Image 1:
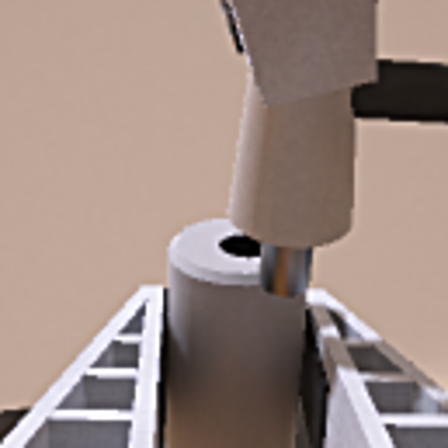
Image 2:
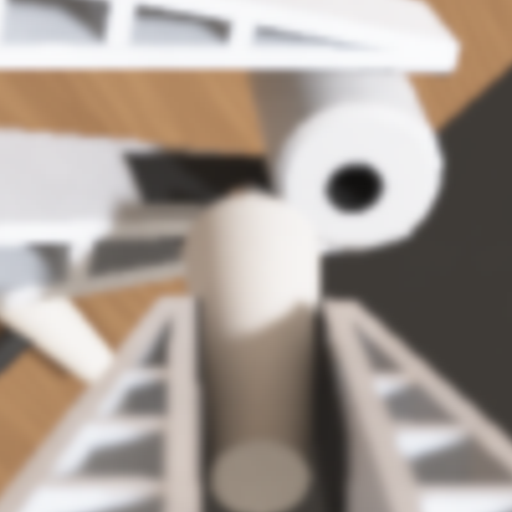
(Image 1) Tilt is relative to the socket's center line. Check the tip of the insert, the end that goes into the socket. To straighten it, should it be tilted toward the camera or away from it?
Toward the camera

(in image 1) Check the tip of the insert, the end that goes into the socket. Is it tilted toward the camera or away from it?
Away from it

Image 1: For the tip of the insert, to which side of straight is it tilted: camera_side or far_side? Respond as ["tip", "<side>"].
["tip", "far_side"]

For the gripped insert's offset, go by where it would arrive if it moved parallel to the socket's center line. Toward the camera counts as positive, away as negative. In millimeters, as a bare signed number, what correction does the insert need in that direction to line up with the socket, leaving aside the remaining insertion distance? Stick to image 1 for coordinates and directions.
-10.7

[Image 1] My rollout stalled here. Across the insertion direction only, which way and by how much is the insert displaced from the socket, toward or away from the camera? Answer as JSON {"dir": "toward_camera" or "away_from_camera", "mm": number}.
{"dir": "toward_camera", "mm": 10.7}

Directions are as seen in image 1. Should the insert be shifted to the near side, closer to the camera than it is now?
No

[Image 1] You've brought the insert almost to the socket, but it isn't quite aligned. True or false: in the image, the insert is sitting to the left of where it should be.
False

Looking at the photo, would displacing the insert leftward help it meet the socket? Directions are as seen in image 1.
Yes
